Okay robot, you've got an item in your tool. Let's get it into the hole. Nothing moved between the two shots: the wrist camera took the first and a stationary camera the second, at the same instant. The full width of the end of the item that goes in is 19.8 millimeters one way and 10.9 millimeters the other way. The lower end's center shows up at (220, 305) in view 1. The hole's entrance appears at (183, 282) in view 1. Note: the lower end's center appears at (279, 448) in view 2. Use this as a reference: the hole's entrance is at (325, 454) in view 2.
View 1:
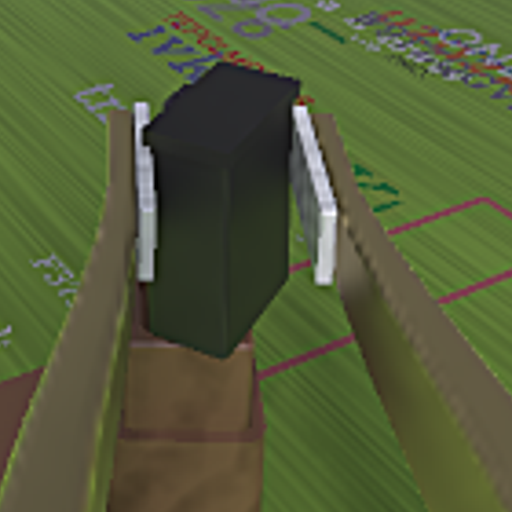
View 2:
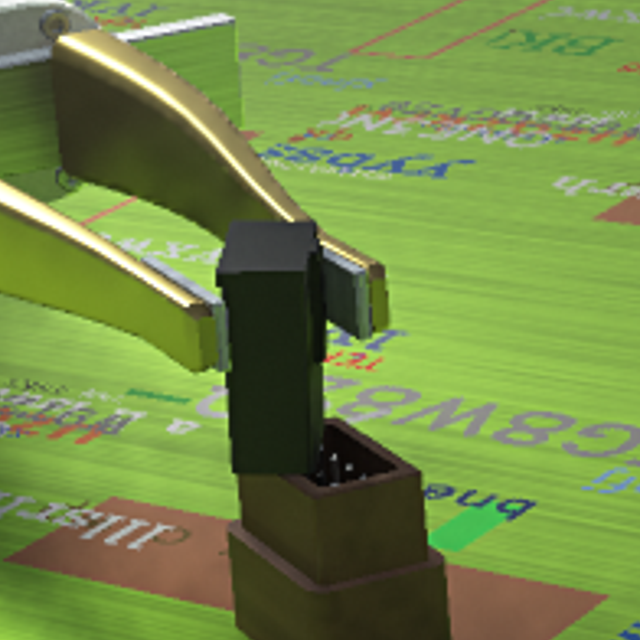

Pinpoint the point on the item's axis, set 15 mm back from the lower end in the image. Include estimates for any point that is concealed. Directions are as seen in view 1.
(222, 199)
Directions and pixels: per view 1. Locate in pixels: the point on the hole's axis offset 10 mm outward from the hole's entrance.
(186, 215)
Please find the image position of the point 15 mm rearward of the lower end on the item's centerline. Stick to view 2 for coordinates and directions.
(272, 340)
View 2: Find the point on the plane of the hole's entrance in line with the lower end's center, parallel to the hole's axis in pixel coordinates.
(279, 450)
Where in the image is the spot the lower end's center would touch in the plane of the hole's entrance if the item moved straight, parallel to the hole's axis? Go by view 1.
(220, 307)
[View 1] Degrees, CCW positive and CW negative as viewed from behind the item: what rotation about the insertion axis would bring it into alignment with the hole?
30°
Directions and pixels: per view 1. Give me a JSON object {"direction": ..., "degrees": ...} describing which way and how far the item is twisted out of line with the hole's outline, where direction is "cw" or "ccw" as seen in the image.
{"direction": "cw", "degrees": 30}
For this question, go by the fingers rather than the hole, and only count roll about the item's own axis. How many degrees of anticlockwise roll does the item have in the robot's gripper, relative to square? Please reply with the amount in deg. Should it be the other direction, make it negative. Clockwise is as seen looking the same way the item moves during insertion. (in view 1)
-30
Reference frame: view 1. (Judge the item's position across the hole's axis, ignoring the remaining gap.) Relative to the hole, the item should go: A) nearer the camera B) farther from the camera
B
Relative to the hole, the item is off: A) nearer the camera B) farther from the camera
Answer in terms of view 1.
A
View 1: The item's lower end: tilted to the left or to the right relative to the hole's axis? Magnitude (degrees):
1° right
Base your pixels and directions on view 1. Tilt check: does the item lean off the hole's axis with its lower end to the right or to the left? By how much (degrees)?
1° right
